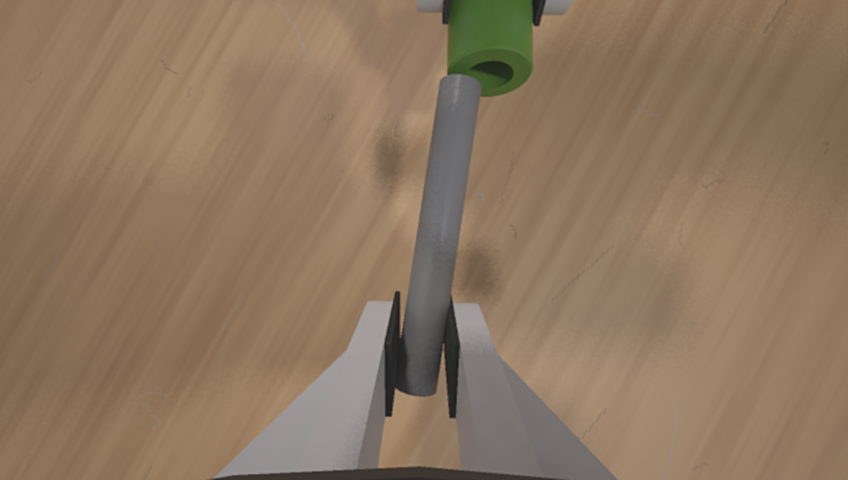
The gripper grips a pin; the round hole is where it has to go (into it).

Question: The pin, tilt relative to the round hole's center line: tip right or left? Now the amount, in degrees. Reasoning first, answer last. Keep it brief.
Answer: Tip at (460, 85)
50 mm back along its center line: (423, 335)
If it were straight, that would be at (458, 343)
The difference has a component of 37.2 px left
At about 5.3 px/mm, that's 37.2 / 5.3 = 7.0 mm
Its tail end leans asin(7.0 / 50) = 8° that way, so its tip points right
=> Right, 8°
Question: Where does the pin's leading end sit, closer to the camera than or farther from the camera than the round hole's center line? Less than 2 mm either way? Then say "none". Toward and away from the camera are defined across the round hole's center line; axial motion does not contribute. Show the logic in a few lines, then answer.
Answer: Tip at (460, 85), round hole at (489, 75)
Gap along the axis ≈ 0.8 mm
Pushed straight in, it lands at (460, 81)
Its miss has a component of 3.9 px farther from the camera
Scale that way ≈ 2.95 px/mm
Offset = 3.9 / 2.95 = 1.3 mm
=> none
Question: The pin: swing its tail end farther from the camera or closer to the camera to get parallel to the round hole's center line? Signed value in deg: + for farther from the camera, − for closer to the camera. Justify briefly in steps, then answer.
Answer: If it were straight, the pin would be seen about 59° from end-on
It's seen about 64° from end-on
Its tail end leans 64 - 59 = 5° farther from the camera, so its tip points closer to the camera
=> -5
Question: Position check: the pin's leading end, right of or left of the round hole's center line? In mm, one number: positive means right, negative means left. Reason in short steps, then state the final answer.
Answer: Tip at (460, 85), round hole at (489, 75)
Gap along the axis ≈ 0.8 mm
Pushed straight in, it lands at (460, 81)
Its miss has a component of 28.7 px left
Scale that way ≈ 5.15 px/mm
Offset = 28.7 / 5.15 = 5.6 mm
=> -5.6
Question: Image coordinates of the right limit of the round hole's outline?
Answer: (513, 74)
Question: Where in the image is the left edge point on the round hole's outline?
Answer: (465, 77)
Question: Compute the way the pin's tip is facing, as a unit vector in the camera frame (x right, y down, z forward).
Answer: [0.15, -0.99, 0.03]
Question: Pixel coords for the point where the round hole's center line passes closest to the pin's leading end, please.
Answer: (489, 79)
